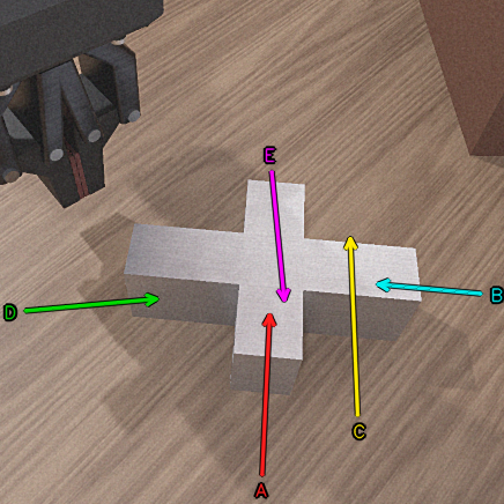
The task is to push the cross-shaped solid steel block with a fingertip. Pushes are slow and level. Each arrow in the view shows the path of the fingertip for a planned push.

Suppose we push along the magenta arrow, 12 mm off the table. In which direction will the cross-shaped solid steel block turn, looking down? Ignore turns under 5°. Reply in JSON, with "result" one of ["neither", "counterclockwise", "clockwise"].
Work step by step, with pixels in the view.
The push goes from (271, 171) to (284, 299).
In the view, it goes mostly down.
The center of mass is at (268, 283).
The push's line passes right of the center of mass.
Pushing down, right of the center of mass, turns it clockwise.
Answer: {"result": "clockwise"}
